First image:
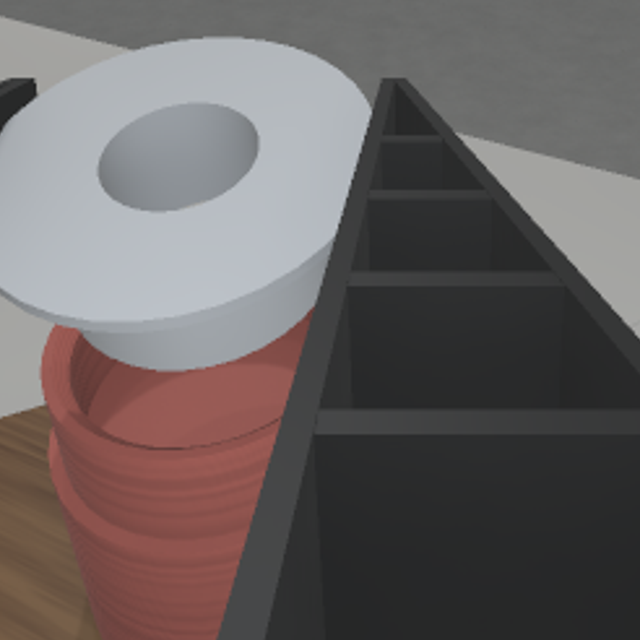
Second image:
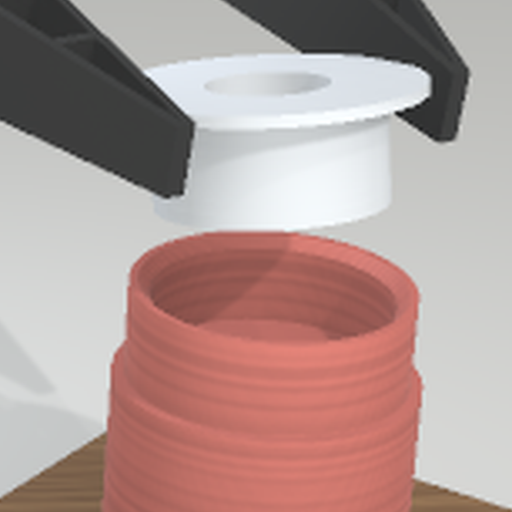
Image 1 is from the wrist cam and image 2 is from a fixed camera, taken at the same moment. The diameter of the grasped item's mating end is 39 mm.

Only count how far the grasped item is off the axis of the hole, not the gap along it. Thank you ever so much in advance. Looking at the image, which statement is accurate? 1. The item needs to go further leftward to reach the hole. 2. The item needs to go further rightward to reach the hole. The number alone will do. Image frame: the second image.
2
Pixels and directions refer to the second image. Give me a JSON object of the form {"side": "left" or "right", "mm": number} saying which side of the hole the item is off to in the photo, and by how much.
{"side": "left", "mm": 1.4}
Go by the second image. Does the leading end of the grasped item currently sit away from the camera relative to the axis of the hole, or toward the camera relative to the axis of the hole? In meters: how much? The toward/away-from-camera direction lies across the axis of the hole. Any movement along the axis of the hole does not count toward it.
toward, 0.0005 m
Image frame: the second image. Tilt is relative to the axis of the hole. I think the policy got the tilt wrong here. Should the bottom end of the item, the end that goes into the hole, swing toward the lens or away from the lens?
away
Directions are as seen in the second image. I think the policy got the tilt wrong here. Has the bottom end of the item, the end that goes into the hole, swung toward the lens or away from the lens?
toward
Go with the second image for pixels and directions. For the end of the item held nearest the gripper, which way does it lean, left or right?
left
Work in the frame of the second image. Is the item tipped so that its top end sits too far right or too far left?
left
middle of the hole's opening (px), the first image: (209, 325)
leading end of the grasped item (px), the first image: (206, 251)
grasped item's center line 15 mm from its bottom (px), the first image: (186, 179)
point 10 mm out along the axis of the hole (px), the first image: (201, 274)
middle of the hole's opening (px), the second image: (274, 286)
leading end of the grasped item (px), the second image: (272, 203)
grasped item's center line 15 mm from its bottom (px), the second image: (268, 113)
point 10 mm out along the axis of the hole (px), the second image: (278, 229)
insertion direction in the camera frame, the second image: [-0.06, 0.90, 0.44]
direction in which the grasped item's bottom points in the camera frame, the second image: [0.05, 0.96, 0.28]
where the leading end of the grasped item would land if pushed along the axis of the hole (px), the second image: (265, 286)
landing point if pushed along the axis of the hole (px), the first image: (218, 327)
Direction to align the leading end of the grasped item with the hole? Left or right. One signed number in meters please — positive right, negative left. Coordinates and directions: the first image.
-0.0012
